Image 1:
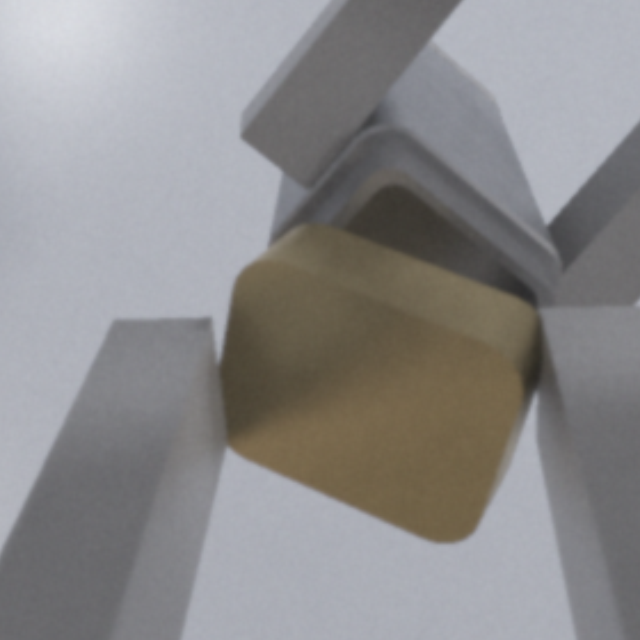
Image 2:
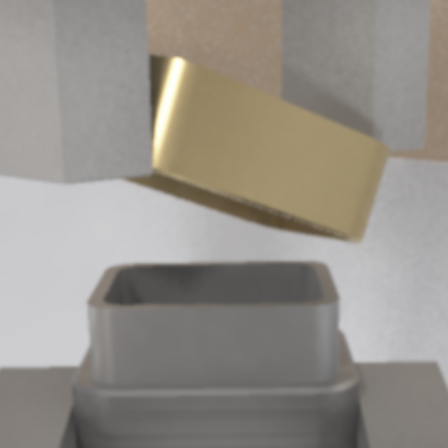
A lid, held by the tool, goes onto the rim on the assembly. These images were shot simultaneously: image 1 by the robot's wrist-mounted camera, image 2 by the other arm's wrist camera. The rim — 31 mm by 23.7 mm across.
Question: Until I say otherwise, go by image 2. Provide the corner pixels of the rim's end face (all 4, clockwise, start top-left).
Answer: (108, 263), (325, 260), (342, 305), (82, 309)
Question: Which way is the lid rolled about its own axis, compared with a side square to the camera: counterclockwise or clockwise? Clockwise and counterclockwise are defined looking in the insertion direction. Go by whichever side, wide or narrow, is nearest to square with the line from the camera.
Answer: Counterclockwise
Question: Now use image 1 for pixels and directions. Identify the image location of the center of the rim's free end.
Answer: (418, 296)
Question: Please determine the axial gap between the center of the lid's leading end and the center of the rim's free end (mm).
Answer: 9.8
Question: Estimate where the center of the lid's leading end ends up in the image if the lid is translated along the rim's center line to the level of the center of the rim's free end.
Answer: (393, 323)
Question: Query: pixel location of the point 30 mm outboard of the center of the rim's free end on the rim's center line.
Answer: (430, 415)
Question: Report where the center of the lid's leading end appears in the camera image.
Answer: (395, 358)
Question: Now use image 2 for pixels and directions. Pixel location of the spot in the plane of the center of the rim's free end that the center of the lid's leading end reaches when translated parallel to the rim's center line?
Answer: (215, 273)
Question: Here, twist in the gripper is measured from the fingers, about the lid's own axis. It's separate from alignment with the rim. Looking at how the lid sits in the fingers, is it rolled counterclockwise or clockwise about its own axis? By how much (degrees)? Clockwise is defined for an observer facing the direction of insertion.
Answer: 15.5 deg clockwise
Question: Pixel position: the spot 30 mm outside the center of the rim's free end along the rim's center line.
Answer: (208, 41)
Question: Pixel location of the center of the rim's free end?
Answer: (214, 282)
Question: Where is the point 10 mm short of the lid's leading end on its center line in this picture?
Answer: (234, 128)
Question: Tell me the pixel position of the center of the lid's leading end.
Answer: (213, 201)
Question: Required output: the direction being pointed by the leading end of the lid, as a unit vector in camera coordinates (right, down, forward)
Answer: [-0.28, 0.96, 0.07]
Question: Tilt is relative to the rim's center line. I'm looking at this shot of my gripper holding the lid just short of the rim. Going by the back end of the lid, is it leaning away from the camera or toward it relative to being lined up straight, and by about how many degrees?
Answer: Away from the camera, 14.2°
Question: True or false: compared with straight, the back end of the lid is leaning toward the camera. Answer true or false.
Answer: false
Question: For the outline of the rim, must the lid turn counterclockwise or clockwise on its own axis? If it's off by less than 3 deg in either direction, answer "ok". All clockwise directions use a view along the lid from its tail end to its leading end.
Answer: Clockwise
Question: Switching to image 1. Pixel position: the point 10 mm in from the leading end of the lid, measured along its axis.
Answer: (364, 395)
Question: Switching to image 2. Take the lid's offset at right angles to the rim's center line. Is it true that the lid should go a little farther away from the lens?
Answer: No
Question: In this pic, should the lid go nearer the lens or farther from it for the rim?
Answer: Nearer
